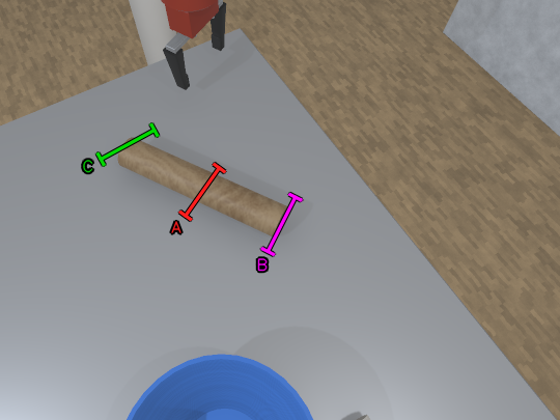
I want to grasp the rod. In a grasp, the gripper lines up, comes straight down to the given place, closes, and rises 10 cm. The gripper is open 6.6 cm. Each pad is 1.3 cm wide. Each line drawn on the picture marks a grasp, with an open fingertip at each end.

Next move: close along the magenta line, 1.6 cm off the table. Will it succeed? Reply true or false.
true
